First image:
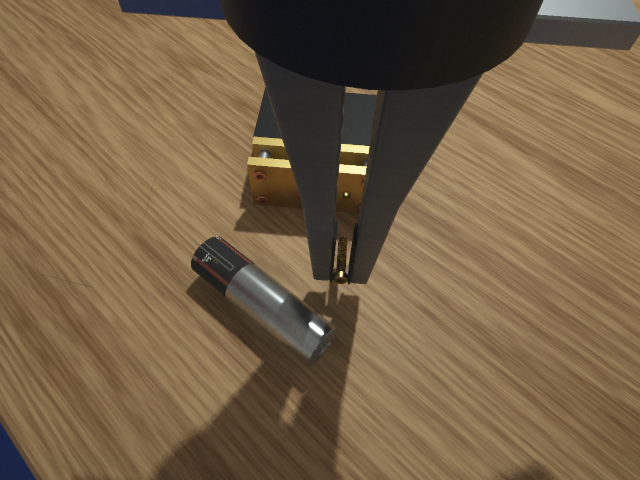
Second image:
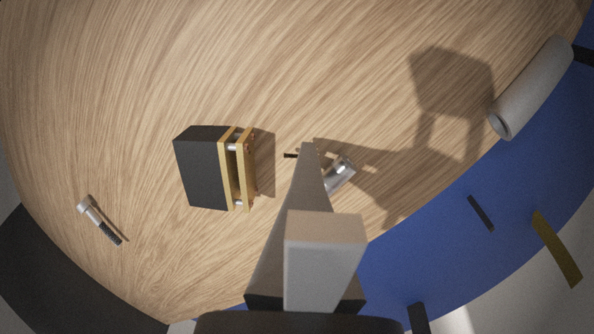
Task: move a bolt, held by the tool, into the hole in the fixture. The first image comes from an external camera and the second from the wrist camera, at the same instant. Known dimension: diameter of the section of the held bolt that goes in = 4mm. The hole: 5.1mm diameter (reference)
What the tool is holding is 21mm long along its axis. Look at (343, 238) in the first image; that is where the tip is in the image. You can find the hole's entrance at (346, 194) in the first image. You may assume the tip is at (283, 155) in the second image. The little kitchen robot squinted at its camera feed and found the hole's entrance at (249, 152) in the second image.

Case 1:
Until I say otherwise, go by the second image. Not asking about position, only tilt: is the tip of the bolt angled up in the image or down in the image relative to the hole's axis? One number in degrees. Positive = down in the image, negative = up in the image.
1
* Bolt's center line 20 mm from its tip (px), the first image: (340, 279)
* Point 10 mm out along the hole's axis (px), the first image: (345, 212)
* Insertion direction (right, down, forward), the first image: [0.09, -0.83, 0.55]
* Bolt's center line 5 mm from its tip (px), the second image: (290, 155)
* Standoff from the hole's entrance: 24.2 mm
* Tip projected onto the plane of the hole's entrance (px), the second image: (249, 153)
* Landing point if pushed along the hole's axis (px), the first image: (346, 194)
